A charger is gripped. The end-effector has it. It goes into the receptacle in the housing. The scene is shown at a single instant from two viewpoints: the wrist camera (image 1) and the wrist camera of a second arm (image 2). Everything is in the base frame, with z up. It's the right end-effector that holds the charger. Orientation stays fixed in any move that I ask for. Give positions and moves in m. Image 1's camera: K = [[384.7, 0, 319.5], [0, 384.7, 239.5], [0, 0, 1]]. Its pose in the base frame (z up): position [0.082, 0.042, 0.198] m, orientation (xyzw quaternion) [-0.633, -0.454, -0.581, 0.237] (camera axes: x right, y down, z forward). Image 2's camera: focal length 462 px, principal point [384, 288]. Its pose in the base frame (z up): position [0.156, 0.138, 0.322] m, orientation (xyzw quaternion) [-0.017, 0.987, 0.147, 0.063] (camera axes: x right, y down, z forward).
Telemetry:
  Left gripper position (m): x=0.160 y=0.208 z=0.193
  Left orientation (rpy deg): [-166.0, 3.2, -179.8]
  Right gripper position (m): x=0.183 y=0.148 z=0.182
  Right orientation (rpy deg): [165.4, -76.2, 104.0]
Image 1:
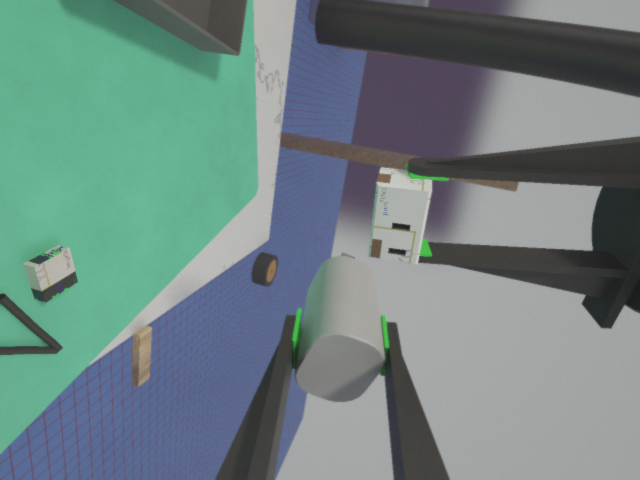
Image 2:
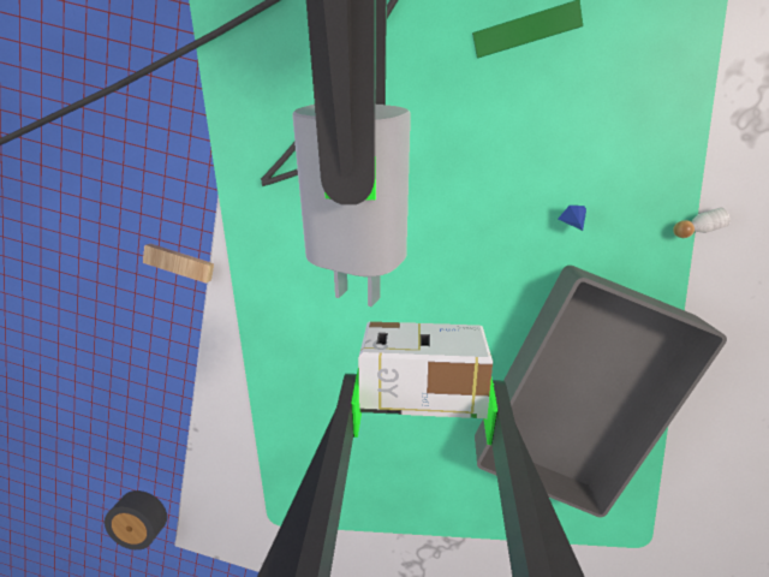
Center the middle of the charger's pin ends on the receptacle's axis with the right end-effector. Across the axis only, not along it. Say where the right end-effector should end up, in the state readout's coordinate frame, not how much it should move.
x=0.165 y=0.150 z=0.205

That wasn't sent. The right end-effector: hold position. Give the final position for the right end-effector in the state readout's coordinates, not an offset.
x=0.183 y=0.148 z=0.182
